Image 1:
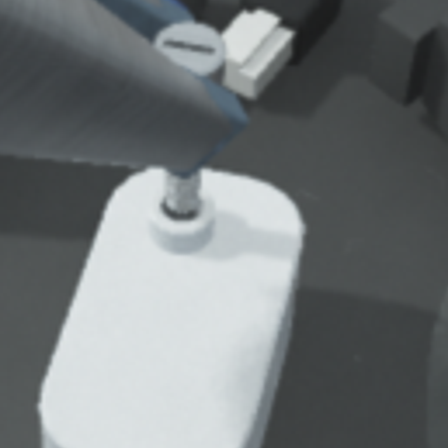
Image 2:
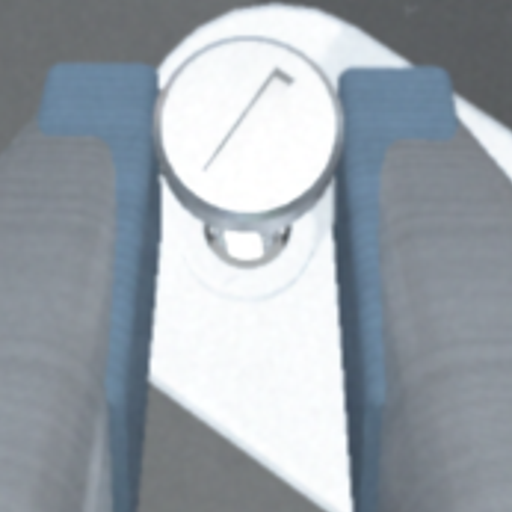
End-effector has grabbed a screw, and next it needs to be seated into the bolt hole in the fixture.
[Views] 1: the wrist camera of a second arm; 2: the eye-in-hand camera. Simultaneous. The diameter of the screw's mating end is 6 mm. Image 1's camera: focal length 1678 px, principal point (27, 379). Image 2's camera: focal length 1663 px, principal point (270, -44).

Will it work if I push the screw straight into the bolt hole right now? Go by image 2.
Yes. It's lined up and straight, so guide it straight in.
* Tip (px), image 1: (182, 199)
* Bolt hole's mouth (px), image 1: (182, 206)
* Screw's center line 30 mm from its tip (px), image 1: (187, 72)
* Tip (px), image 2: (247, 220)
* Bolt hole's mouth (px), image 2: (247, 224)
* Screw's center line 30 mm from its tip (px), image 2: (248, 143)
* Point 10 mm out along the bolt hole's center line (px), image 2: (247, 203)
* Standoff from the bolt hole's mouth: 1.8 mm
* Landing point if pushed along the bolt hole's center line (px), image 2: (247, 224)
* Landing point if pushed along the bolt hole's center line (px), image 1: (182, 206)
